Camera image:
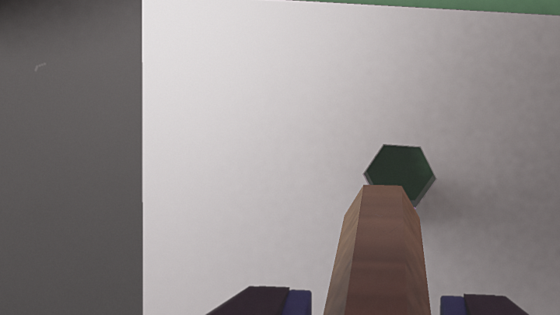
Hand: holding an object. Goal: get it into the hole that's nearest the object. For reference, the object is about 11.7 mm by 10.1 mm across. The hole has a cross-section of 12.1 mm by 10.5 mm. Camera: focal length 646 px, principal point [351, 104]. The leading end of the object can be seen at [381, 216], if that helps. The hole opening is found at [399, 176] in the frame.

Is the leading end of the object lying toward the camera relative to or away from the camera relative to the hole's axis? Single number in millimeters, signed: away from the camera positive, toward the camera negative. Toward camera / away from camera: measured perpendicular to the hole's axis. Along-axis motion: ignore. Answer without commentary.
3.8

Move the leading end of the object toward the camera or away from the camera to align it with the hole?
toward

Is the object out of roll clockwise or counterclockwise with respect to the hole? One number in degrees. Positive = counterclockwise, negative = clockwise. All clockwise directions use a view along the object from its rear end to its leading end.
3

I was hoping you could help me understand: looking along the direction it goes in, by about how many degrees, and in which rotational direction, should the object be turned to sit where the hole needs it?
3° clockwise

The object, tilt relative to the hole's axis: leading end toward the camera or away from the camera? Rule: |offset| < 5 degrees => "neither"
neither
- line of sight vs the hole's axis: 16 degrees
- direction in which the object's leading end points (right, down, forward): [0.06, -0.17, 0.98]

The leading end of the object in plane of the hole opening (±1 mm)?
no
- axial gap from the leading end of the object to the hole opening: 8.6 mm
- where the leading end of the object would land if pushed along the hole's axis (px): [382, 198]
